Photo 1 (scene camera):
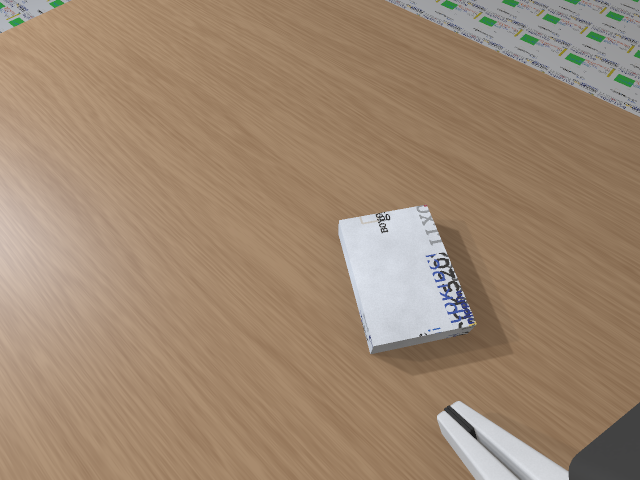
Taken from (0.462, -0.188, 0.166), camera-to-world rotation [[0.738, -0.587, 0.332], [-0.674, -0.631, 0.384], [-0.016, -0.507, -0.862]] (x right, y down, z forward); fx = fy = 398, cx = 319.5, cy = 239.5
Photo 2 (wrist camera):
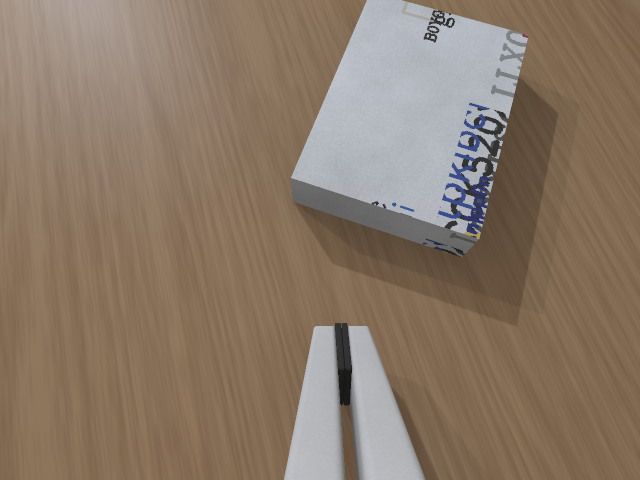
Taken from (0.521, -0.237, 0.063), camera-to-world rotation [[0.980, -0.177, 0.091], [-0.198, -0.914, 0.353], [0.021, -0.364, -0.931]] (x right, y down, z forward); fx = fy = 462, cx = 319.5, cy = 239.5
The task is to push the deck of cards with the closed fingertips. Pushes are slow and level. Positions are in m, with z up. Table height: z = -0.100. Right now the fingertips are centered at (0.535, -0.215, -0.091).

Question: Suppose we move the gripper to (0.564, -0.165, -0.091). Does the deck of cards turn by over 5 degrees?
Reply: No.
